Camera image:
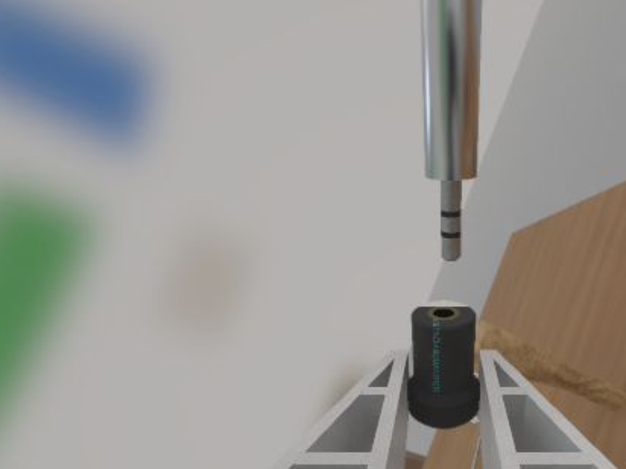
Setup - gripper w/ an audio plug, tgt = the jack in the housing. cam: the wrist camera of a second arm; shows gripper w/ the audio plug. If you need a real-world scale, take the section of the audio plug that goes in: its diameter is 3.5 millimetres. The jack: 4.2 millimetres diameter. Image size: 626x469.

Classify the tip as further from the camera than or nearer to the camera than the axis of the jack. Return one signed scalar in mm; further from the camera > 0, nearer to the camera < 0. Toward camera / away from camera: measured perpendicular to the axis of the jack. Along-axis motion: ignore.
-1

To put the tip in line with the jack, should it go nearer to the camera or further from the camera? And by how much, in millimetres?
1 mm further

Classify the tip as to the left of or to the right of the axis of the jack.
Right

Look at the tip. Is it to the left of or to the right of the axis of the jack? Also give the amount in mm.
1 mm right

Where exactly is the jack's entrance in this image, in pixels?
(443, 313)

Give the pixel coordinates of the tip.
(451, 259)

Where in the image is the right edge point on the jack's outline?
(454, 313)

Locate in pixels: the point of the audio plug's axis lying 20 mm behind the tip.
(451, 135)

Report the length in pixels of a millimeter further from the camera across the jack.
2.2

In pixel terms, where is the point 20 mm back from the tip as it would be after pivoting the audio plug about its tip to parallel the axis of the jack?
(452, 135)

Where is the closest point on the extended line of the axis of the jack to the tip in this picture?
(443, 257)

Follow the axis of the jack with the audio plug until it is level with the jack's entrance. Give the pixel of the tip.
(450, 315)
